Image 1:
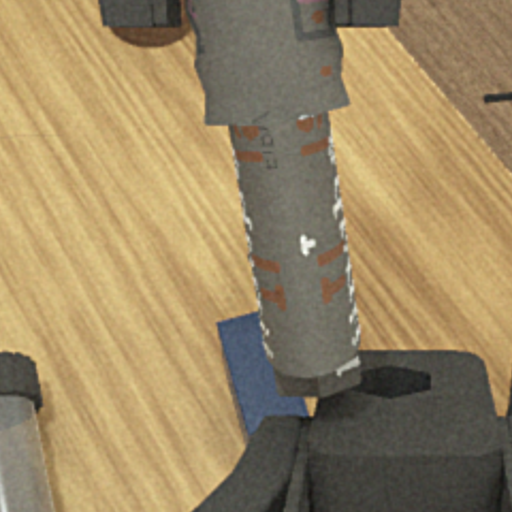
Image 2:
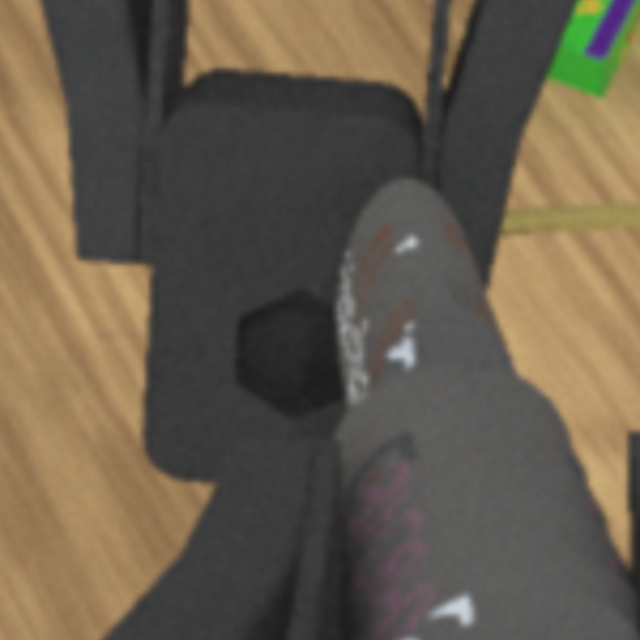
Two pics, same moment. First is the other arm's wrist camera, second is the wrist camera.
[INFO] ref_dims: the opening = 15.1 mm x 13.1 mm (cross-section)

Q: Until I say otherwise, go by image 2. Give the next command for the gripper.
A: Tilt the grasped part's rear end 7° left, pivoting on its tip. Twist it 7° clockwise, as seen from its rear end. Move the grasped part 10 mm left and 8 mm away from the camera. Then slide it straight in.
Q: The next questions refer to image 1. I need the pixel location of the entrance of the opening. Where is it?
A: (390, 381)
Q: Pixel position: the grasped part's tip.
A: (319, 381)
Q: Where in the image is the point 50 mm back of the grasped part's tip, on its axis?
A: (268, 51)
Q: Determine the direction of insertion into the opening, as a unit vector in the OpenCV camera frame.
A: [0.00, 0.98, 0.21]
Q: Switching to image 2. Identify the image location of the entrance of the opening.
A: (297, 354)
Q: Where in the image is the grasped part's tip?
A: (403, 307)
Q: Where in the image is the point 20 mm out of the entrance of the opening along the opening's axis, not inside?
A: (281, 433)
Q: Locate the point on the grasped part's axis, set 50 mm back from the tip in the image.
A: (464, 532)
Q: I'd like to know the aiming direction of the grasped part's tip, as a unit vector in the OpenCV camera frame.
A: [-0.13, -0.23, 0.97]
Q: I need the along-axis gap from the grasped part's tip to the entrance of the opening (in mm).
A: 3 mm
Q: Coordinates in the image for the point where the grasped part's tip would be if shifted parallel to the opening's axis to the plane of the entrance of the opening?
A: (404, 298)
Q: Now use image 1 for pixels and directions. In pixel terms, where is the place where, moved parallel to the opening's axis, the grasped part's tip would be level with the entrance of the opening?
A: (319, 398)
